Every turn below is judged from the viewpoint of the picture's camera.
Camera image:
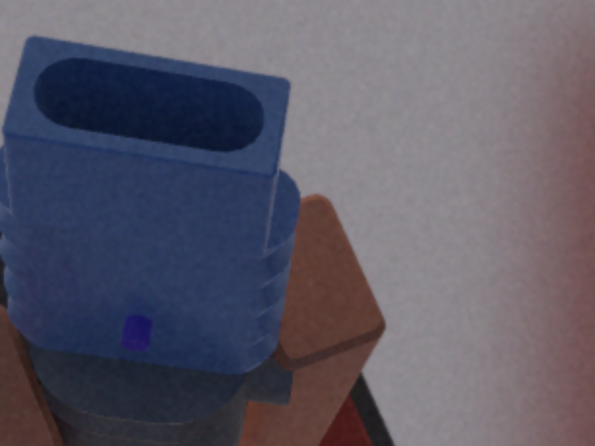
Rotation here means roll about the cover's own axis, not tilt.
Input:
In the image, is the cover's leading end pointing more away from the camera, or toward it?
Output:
Toward
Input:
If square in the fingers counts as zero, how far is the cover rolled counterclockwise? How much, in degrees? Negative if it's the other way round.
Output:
-31
